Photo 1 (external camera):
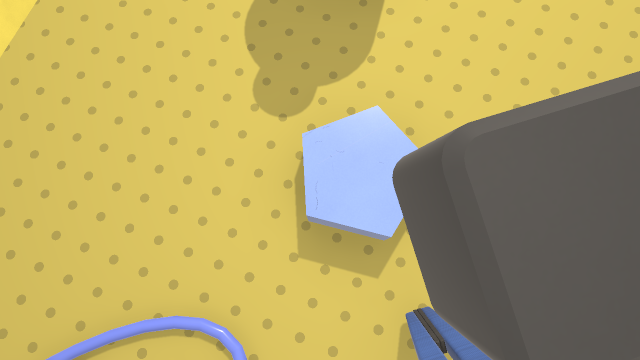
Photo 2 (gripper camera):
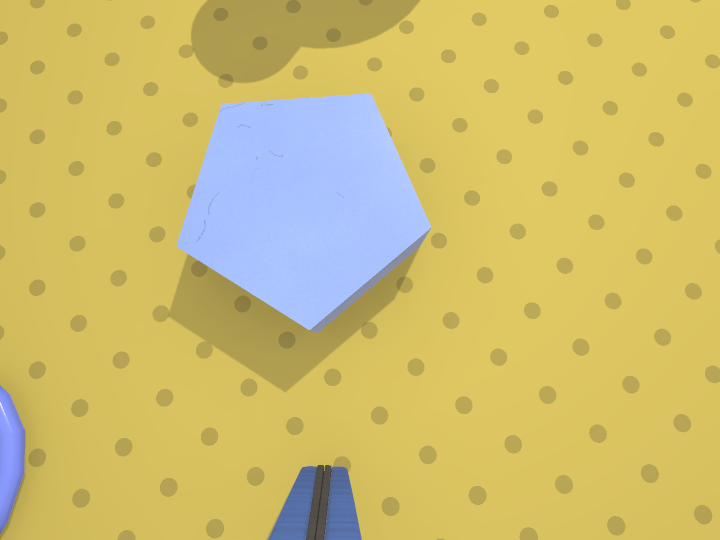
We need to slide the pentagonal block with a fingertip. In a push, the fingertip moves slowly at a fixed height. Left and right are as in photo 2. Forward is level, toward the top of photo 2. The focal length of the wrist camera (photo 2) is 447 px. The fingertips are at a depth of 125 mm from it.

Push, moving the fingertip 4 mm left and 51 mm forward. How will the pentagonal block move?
It slides along with almost no turn.
